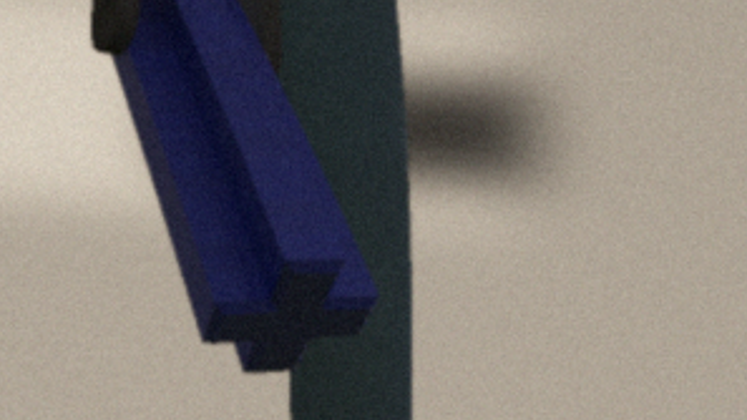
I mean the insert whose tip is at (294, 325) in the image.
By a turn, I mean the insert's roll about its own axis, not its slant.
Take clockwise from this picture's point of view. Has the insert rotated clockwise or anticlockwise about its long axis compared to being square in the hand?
Anticlockwise

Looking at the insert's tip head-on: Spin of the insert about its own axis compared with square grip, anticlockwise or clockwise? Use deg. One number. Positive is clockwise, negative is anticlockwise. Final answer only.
-16
